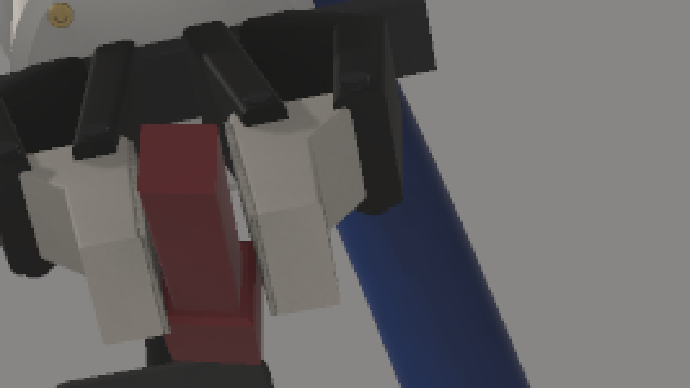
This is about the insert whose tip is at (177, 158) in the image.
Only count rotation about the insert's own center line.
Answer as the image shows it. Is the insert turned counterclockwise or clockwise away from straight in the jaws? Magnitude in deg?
Clockwise, 13 deg
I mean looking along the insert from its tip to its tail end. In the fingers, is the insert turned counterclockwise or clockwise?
Clockwise
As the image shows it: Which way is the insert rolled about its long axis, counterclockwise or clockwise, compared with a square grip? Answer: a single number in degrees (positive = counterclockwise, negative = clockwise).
-13
